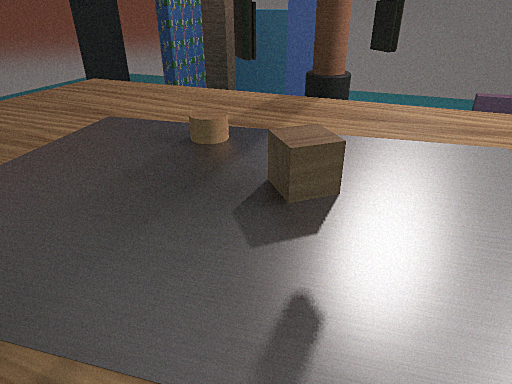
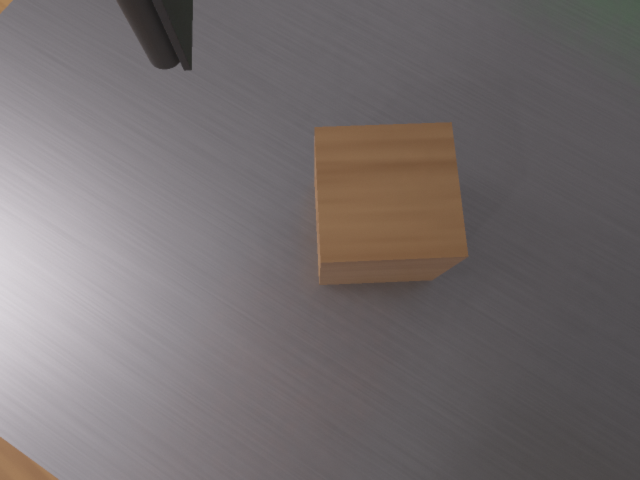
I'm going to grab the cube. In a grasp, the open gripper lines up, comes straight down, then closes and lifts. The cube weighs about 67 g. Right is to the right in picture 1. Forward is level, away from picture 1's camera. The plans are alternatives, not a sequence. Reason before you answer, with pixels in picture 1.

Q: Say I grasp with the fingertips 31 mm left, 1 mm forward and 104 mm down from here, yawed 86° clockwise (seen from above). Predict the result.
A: Open fingertips: (249, 162) and (302, 212)
Their height above the table: 9 mm
Way in: clear.
The fingers overlap it by 39 mm from their tips.
Width at the pads: 48 mm
Once gripped, the pads press on it head-on.
Weight: about 67 g
Center of mass: (303, 161), 24 mm horizontally from the middle of where it's gripped
The pads can hold that.
Answer: It's held firmly, and lifts cleanly.

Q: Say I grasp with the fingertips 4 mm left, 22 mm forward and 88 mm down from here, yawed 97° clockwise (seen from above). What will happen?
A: Open fingertips: (285, 137) and (324, 182)
Their height above the table: 25 mm
Way in: clear.
The fingers overlap it by 23 mm from their tips.
Width at the pads: 48 mm
Once gripped, the pads press on it head-on.
Weight: about 67 g
Center of mass: (303, 161), 1 mm horizontally from the middle of where it's gripped
The pads can hold that.
Answer: It's held firmly, and lifts cleanly.

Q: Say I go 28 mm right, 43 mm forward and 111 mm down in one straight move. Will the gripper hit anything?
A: Path of the gripper's tip: (318, 54) to (331, 170)
Height above the table: 113 mm to 3 mm
After 86 mm, a finger hits the cube at (281, 139).
Answer: Yes.
